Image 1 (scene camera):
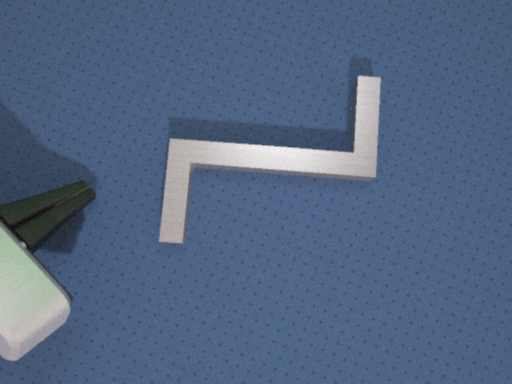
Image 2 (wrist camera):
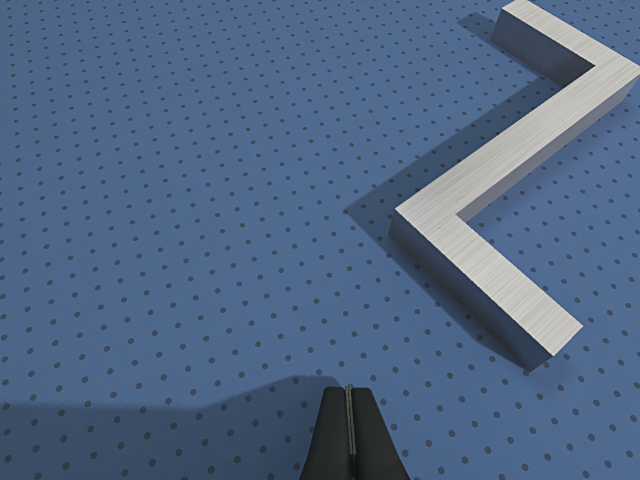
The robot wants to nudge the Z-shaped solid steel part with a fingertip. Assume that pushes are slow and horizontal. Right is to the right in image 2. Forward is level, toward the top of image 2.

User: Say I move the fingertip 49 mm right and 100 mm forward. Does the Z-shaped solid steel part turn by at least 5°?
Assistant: Yes.

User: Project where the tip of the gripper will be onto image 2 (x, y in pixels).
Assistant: [452, 161]

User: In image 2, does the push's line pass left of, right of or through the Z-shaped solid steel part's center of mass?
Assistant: Left of it

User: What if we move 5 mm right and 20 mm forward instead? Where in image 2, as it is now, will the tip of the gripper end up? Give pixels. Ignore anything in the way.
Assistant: [358, 337]

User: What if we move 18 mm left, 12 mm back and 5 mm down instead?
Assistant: [291, 439]
